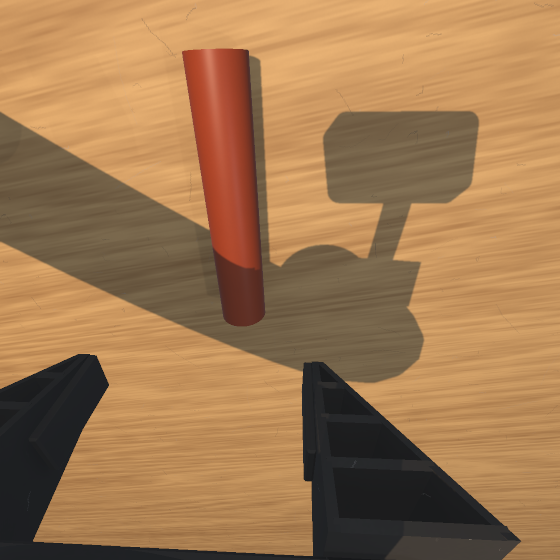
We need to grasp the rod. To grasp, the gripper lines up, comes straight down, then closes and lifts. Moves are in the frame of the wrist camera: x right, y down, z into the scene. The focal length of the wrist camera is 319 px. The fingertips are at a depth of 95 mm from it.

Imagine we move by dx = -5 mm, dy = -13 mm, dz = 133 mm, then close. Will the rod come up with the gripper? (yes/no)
yes
